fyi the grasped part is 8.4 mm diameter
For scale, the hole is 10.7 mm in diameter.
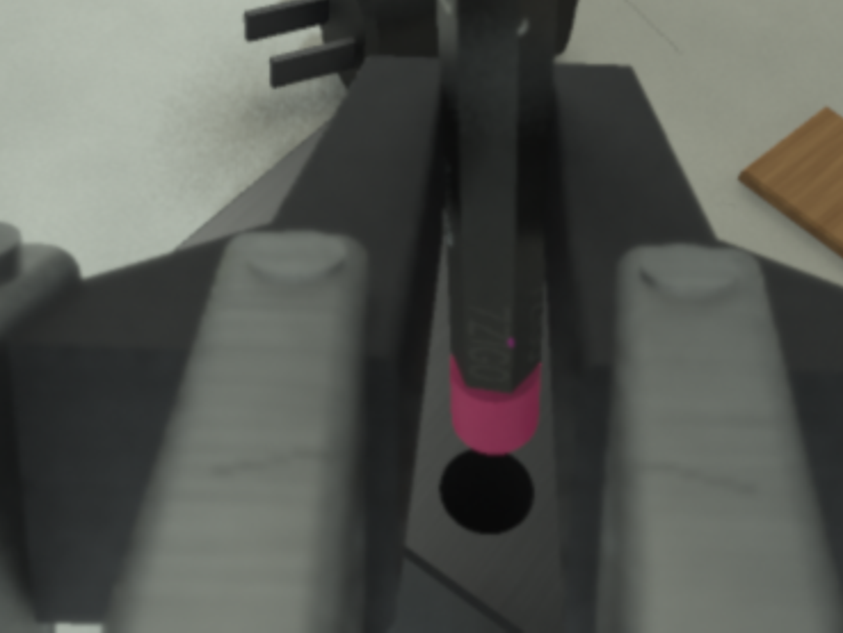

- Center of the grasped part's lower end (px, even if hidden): (495, 420)
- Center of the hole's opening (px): (486, 489)
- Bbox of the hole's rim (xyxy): [439, 446, 534, 535]
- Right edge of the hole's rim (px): (533, 500)
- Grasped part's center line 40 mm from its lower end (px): (496, 133)
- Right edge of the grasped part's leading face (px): (527, 426)
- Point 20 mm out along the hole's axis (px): (509, 389)
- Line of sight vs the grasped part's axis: 32°
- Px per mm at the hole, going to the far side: 8.2
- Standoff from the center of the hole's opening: 21 mm
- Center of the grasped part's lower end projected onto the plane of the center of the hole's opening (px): (473, 524)
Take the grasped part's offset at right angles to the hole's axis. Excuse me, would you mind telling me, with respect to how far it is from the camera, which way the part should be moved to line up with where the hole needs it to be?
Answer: Farther from the camera
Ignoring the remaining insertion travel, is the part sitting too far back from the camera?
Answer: No.
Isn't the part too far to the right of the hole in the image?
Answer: No
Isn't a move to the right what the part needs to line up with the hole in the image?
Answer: Yes
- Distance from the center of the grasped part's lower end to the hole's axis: 4 mm
